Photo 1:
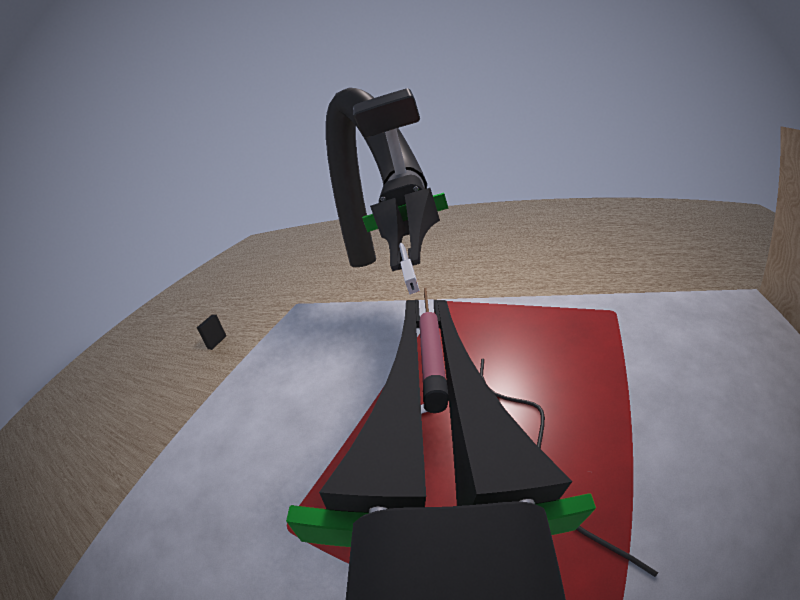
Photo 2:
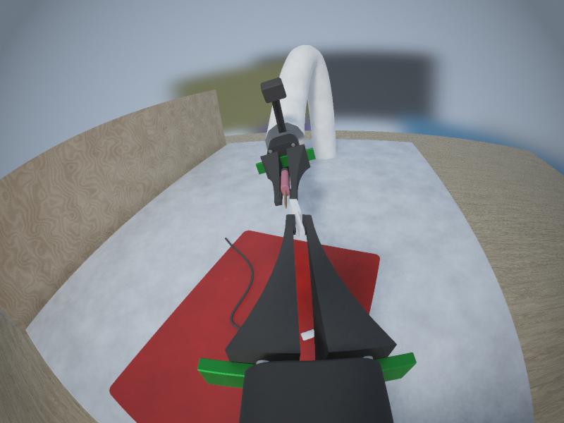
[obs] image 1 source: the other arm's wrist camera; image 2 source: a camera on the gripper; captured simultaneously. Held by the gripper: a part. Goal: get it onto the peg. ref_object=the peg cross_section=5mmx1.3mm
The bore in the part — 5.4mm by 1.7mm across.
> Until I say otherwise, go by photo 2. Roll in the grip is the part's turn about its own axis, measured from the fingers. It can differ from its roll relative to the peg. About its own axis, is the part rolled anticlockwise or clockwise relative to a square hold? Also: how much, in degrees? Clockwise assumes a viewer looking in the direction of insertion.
0 degrees
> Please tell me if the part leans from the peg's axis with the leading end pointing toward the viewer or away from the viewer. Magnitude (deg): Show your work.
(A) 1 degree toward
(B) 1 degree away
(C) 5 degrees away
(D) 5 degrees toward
If it were straight, the part would be seen about 29° from end-on
It's seen about 24° from end-on
Its back end leans 29 - 24 = 5° toward the viewer, so its leading end points away from the viewer
Final answer: C
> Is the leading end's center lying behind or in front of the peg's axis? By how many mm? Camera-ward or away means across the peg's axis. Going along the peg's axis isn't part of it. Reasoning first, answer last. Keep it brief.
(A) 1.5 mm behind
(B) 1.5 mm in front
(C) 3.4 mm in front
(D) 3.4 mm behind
Photo 2: leading end at [293, 204], peg at [285, 206]
Photo 1: leading end at [412, 286], peg at [425, 291]
Let g be the gap along the axis, d the offset away from photo 2's camera, and s the offset to the right in photo 2
s ≈ 6.8 mm
In photo 2 it looks -1.6 mm out along the axis: 0.49 g + 0.87 d - 0.03 s = -1.6
In photo 1 it looks 3.7 mm out along the axis: 0.48 g - 0.87 d - 0.11 s = 3.7
Solving: g = 3.1 mm, d = -3.4 mm
Final answer: C
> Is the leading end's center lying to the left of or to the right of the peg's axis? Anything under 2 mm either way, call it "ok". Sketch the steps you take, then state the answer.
Leading end at [293, 204], peg at [285, 206]
Gap along the axis ≈ 3.1 mm
Pushed straight on, it lands at [292, 202]
Its miss has a component of 7.5 px to the right
Scale that way ≈ 1.11 px/mm
Offset = 7.5 / 1.11 = 6.8 mm
Final answer: Right
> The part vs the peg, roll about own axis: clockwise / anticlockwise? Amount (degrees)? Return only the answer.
Clockwise, 17 degrees
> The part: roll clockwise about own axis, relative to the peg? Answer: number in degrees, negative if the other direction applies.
17
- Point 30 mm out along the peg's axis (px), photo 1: [422, 269]
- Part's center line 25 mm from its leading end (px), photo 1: [407, 266]
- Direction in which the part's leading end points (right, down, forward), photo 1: [0.10, 0.55, -0.83]
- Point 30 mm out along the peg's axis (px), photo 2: [285, 224]
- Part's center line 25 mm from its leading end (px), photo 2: [296, 216]
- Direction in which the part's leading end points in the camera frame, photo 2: [-0.08, -0.42, 0.91]
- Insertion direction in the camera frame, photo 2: [0.01, -0.50, 0.86]
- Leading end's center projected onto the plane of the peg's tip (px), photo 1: [412, 288]
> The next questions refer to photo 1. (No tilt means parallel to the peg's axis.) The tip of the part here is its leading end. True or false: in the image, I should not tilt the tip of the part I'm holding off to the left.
False
